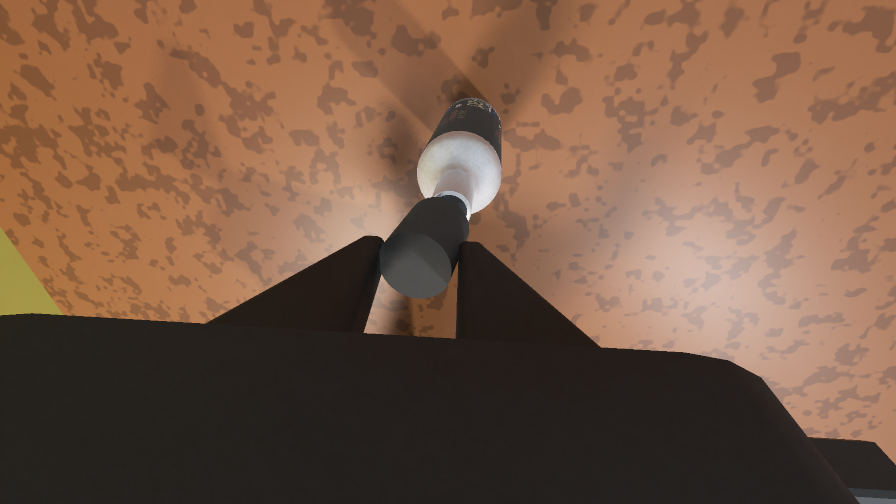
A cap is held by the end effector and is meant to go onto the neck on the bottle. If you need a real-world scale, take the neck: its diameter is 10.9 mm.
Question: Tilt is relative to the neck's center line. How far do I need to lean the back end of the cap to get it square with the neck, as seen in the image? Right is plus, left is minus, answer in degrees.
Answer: 7°
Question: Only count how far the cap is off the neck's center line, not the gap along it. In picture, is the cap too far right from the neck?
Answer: No
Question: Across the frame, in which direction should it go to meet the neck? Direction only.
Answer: right
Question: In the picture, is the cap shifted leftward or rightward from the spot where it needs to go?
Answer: It's shifted leftward.
